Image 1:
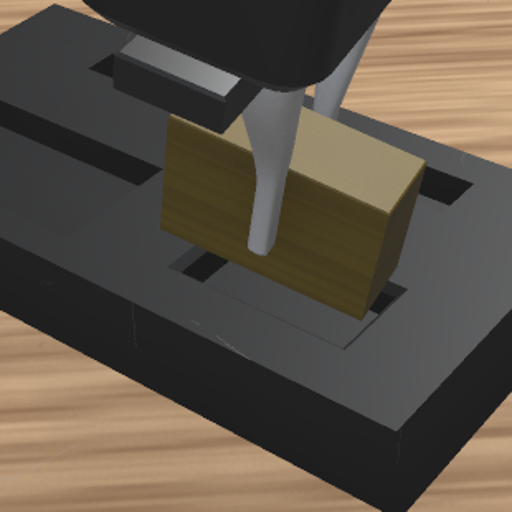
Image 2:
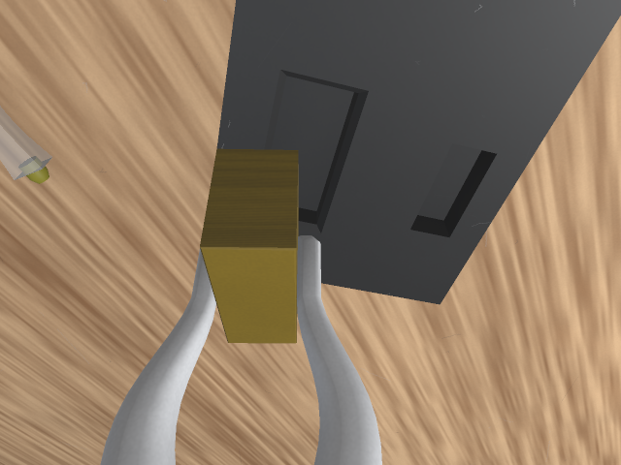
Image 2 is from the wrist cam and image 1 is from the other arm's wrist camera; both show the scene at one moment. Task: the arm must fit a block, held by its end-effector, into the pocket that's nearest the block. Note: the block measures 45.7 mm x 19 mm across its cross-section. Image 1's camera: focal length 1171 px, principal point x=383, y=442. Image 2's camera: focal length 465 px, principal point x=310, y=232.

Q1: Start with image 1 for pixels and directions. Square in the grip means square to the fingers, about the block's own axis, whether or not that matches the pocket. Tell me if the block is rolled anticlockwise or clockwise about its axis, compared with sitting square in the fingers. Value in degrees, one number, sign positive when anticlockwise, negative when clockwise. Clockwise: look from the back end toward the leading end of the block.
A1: -1
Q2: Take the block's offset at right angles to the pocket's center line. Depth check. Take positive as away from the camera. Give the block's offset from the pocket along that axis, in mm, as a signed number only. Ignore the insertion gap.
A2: -11.6
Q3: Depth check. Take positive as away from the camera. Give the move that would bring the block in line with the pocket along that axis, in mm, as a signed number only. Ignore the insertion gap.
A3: +11.6
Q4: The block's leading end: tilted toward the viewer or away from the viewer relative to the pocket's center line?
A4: Away
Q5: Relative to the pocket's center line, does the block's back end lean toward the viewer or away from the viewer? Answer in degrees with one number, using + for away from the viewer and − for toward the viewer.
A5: -6
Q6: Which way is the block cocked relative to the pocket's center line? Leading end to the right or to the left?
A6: Left
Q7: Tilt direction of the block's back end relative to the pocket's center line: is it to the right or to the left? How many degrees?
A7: Right, 12 degrees
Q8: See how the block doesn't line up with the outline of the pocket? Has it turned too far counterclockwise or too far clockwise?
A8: counterclockwise
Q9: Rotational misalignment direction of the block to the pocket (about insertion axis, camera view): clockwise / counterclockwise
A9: counterclockwise
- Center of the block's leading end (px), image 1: x=280, y=249
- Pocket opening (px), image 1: x=285, y=278
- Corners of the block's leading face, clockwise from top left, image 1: x=204, y=181, x=396, y=267, x=360, y=322, x=160, y=230
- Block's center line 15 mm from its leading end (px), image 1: x=290, y=193
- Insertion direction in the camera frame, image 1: [0.03, 0.68, 0.74]
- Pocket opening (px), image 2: x=303, y=162
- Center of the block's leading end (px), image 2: x=263, y=210
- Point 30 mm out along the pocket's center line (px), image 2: x=299, y=225
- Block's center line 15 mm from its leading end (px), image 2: x=259, y=256
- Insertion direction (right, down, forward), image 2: [0.01, -0.63, 0.77]
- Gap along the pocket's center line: 17.1 mm
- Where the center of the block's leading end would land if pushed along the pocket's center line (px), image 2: x=268, y=176
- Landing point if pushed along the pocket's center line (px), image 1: x=287, y=312
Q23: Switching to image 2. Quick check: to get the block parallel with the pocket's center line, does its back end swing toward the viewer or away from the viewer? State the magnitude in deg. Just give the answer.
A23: Toward, 14 degrees
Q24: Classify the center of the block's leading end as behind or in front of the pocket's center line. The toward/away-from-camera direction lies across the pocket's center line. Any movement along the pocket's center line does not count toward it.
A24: Behind
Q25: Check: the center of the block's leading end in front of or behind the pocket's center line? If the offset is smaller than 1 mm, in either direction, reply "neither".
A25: Behind
